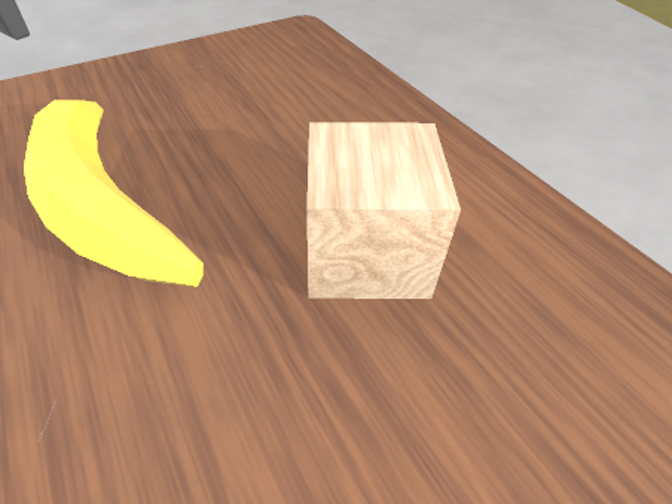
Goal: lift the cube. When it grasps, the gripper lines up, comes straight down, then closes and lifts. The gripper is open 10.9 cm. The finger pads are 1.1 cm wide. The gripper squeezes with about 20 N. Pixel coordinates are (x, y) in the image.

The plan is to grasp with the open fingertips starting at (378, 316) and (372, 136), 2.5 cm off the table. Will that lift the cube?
Yes
